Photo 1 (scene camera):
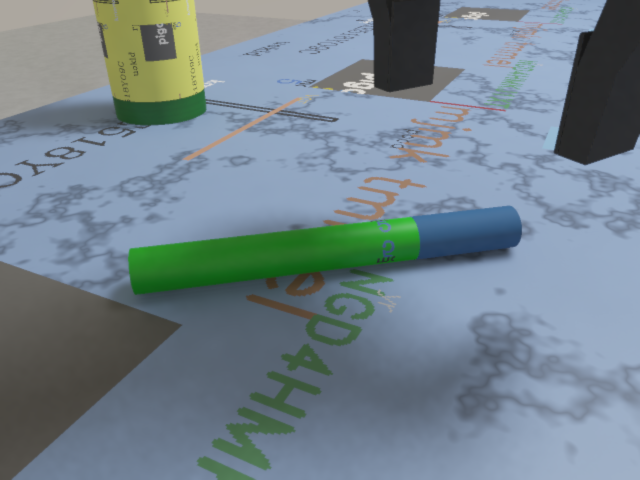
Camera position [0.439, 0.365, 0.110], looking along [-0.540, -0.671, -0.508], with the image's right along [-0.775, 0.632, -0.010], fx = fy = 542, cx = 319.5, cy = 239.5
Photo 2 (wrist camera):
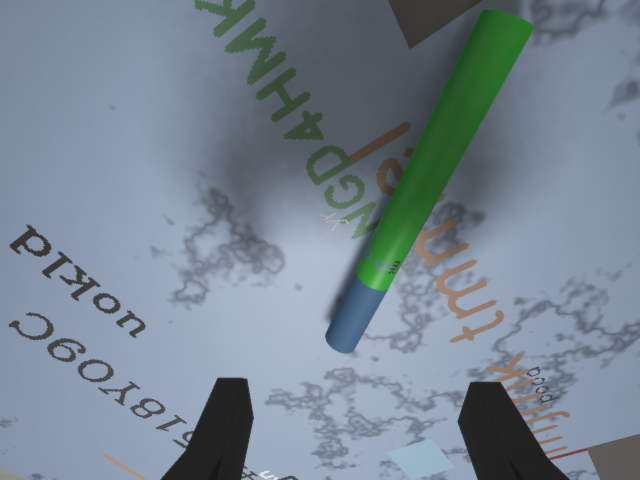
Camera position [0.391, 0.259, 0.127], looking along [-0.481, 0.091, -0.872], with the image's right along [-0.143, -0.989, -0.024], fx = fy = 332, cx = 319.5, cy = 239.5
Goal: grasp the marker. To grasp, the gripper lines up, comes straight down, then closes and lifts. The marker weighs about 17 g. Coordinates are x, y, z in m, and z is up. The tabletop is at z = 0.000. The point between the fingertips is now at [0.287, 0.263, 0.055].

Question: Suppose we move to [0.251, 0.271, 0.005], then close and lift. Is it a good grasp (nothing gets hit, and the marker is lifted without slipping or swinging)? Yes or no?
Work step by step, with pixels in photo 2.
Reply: Open fingertips: [273, 357] and [410, 359]
Their height above the table: 0.005 m
Way in: clear.
Between the pads: nothing. They close 0.004 m to the side of it.
Answer: No
